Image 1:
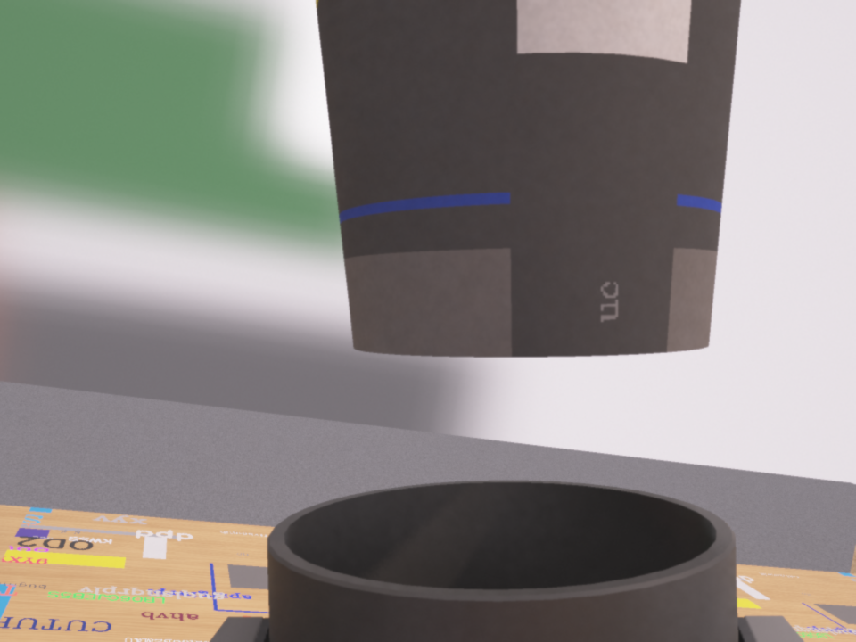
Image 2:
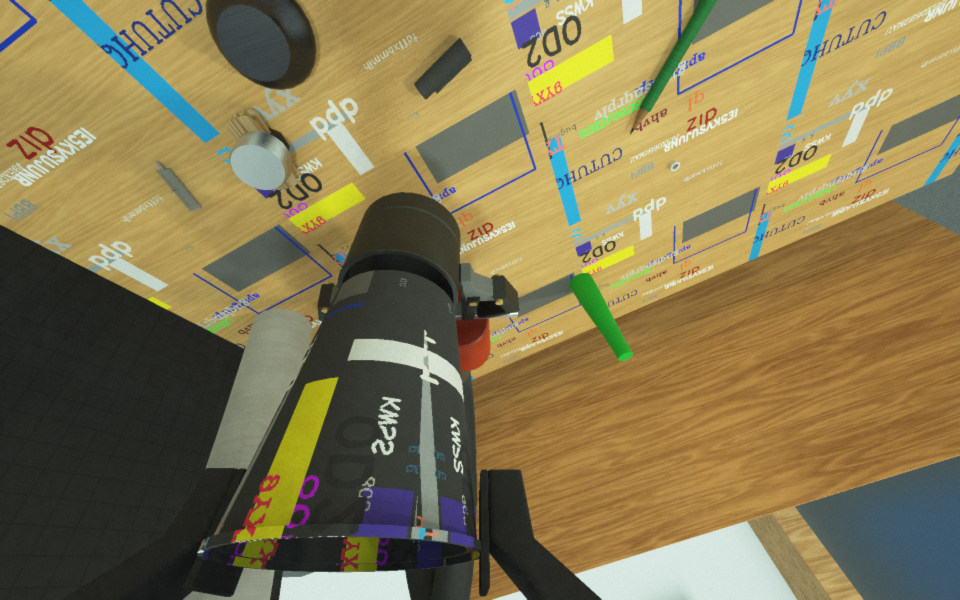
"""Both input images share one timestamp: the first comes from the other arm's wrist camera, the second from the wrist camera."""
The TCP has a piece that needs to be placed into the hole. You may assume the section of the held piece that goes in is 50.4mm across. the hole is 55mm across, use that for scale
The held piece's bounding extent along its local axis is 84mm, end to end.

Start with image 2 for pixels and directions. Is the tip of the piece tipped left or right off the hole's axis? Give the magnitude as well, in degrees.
Left, 1°

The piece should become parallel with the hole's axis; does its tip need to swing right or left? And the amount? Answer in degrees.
Right, 1°

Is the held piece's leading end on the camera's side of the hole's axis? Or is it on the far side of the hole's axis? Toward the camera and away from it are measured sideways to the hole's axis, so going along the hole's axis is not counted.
Camera's side

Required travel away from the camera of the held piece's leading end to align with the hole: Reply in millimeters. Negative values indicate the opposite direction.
13.9

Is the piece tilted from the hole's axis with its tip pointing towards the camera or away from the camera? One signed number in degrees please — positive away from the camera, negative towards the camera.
-1
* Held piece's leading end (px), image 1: (527, 344)
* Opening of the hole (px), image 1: (496, 522)
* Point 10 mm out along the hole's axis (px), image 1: (493, 446)
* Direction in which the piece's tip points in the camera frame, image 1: [0.01, 1.00, 0.03]
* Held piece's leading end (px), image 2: (396, 313)
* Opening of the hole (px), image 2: (398, 297)
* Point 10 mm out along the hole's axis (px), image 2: (395, 311)
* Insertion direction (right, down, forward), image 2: [-0.01, -0.72, 0.70]
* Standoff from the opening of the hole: 22.8 mm
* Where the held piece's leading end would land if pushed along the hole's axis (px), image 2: (403, 277)
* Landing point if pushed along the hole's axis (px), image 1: (531, 501)

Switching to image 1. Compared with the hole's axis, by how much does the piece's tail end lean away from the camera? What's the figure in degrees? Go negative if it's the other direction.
-1
